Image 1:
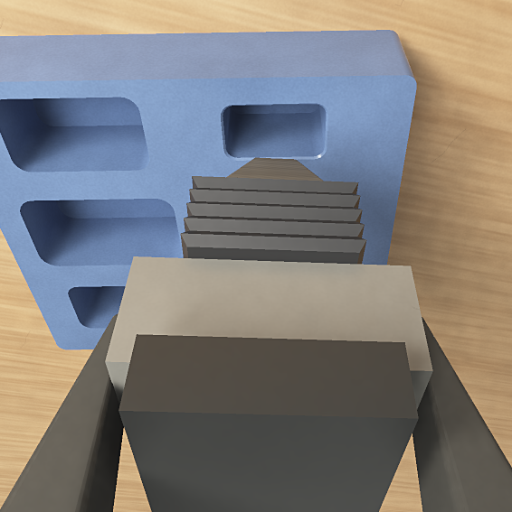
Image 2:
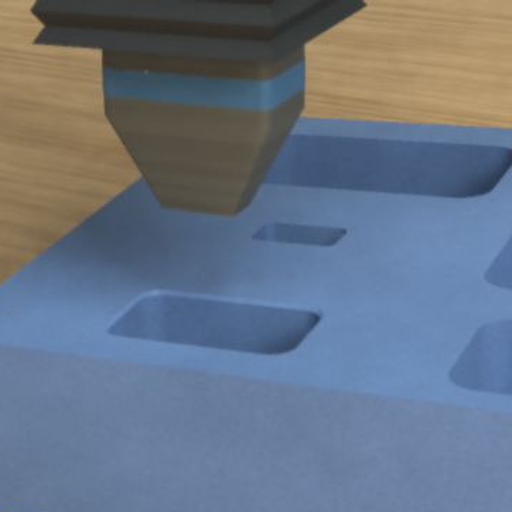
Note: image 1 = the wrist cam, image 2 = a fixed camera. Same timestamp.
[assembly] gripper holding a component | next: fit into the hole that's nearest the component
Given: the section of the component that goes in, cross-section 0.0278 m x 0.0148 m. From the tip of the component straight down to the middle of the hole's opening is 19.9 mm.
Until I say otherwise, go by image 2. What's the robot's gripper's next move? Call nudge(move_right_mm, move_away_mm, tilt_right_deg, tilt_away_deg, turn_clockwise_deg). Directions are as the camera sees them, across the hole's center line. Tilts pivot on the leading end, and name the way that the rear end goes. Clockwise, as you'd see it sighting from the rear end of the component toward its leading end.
nudge(0.3, 0.7, -1, 0, -3)

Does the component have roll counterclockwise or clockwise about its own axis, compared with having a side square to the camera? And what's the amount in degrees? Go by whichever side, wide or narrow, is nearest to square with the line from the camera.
clockwise, 26 degrees
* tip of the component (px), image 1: [275, 168]
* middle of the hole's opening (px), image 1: [274, 133]
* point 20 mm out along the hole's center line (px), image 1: [275, 170]
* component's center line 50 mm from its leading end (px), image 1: [271, 299]
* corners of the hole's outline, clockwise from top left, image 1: [221, 106], [326, 105], [324, 157], [226, 159]
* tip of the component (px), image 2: [205, 205]
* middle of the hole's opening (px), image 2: [212, 320]
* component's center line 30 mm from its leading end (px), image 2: [201, 13]
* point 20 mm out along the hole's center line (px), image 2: [207, 203]
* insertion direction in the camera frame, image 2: [0.09, 0.89, 0.44]
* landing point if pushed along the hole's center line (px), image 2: [211, 322]
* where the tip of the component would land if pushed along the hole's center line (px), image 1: [274, 131]
